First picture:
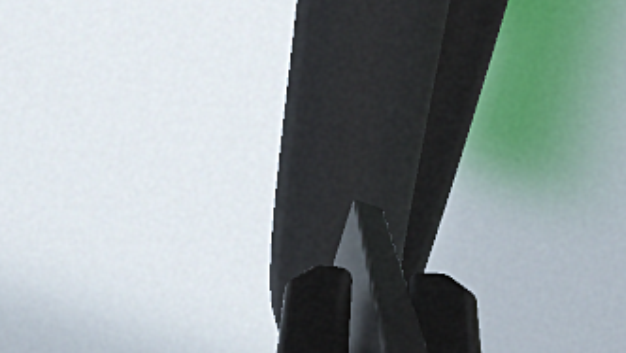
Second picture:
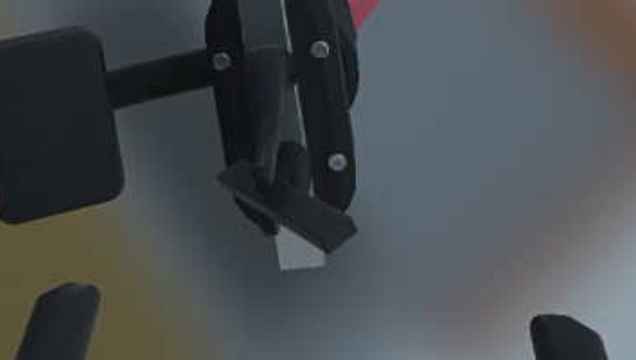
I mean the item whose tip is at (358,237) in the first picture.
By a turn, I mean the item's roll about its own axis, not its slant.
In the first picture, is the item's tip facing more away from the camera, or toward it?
Away
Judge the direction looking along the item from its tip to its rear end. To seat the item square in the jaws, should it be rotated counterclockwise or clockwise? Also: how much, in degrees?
Clockwise, 17°
